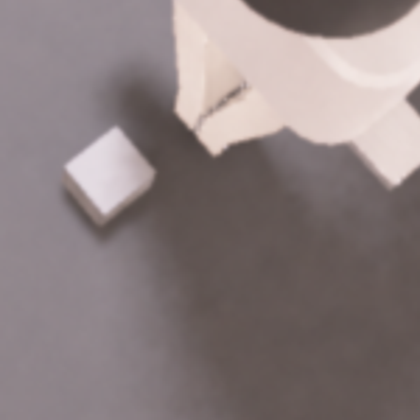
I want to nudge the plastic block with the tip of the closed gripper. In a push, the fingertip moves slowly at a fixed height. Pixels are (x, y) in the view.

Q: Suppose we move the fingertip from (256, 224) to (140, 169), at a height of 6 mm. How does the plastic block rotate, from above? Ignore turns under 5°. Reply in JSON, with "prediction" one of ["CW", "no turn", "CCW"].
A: {"prediction": "CCW"}
